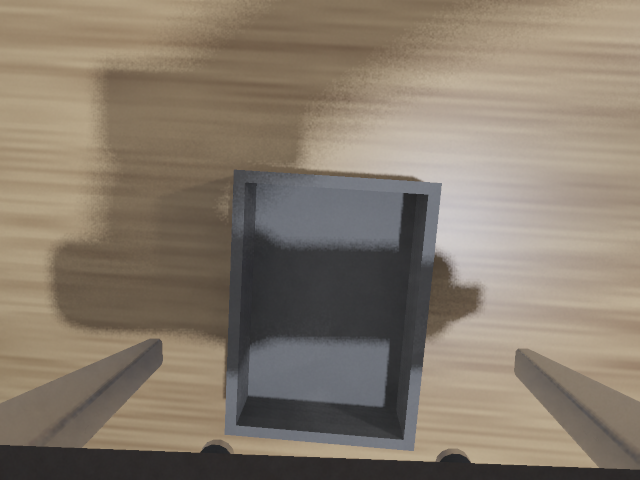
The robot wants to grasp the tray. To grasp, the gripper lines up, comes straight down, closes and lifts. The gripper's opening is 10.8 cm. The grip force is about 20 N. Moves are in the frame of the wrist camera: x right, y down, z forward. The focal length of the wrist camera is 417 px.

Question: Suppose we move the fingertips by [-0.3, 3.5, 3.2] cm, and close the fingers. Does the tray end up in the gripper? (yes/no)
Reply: yes

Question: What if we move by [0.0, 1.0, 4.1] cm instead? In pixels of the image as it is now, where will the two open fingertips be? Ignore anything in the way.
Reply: [200, 348] and [466, 355]

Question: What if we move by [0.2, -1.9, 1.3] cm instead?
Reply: [183, 284] and [502, 291]
